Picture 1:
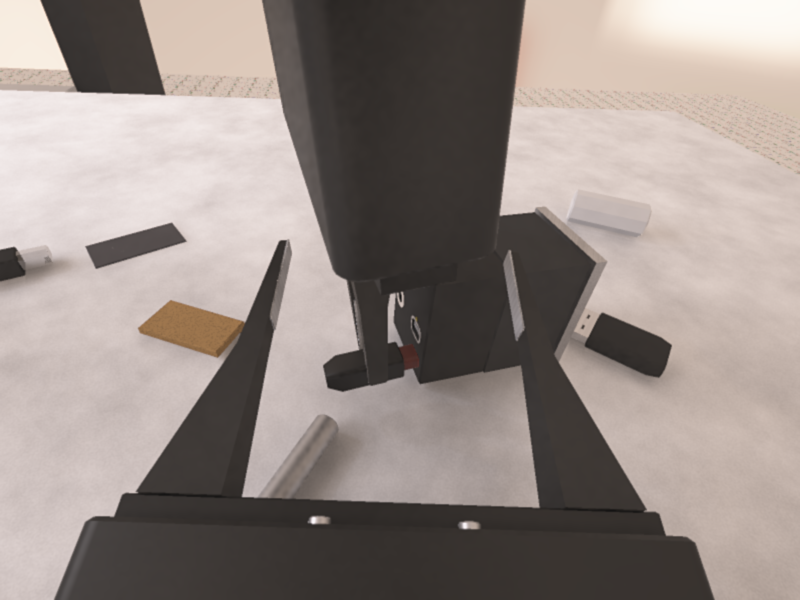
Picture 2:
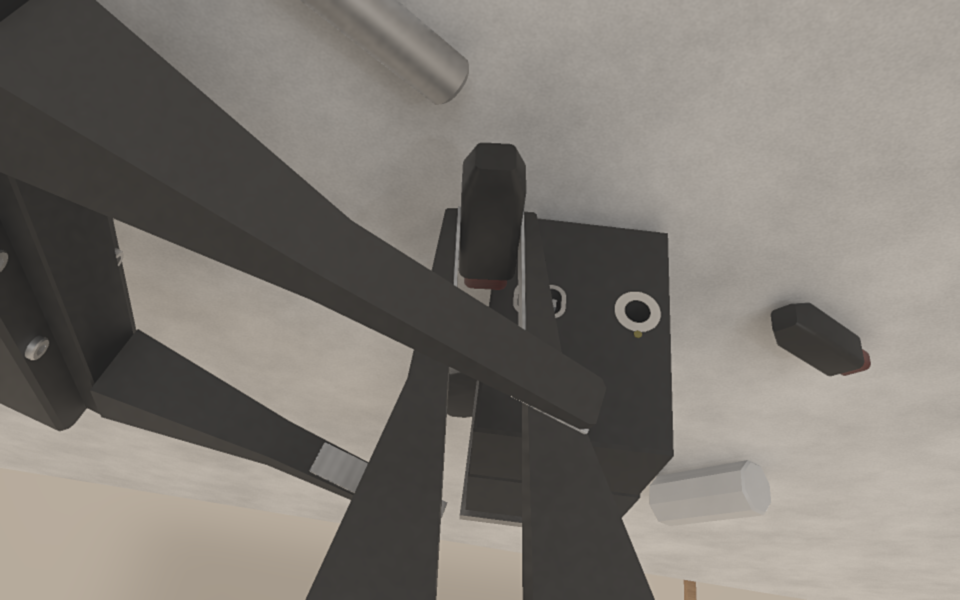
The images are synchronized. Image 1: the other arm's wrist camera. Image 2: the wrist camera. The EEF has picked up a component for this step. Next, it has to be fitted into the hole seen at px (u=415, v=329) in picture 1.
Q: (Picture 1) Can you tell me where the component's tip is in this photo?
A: (415, 355)
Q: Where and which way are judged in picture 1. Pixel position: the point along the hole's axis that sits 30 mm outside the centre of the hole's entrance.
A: (353, 339)
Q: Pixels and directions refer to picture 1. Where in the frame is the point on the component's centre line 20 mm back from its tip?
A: (372, 365)
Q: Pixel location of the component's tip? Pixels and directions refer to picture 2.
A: (485, 278)
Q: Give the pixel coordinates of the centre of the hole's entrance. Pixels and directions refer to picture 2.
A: (539, 300)
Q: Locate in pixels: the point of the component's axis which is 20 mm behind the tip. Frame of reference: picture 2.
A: (490, 225)
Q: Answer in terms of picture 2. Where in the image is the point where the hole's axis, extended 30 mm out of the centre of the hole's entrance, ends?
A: (554, 230)
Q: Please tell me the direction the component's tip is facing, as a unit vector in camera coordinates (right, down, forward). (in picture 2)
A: [-0.05, 0.57, 0.82]
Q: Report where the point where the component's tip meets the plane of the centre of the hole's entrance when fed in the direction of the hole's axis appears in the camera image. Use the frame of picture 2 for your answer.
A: (484, 288)
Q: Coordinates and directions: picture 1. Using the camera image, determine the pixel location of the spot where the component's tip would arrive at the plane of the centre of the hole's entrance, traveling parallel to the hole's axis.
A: (425, 353)
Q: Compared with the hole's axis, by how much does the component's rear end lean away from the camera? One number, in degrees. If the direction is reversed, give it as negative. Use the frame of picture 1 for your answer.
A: 4
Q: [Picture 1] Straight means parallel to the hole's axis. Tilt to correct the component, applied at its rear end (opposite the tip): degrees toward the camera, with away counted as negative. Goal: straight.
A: 4°
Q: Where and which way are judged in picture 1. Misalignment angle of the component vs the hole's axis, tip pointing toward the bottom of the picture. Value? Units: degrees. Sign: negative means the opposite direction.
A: -3
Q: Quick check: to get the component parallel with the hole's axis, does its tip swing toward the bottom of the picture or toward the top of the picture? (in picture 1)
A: Down
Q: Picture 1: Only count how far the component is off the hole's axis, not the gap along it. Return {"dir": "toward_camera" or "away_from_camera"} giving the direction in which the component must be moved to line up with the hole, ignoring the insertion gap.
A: {"dir": "away_from_camera"}
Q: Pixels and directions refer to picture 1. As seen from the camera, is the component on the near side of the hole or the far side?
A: near
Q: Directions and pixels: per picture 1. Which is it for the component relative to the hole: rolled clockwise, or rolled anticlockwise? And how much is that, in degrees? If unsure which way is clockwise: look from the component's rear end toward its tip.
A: 5 degrees anticlockwise
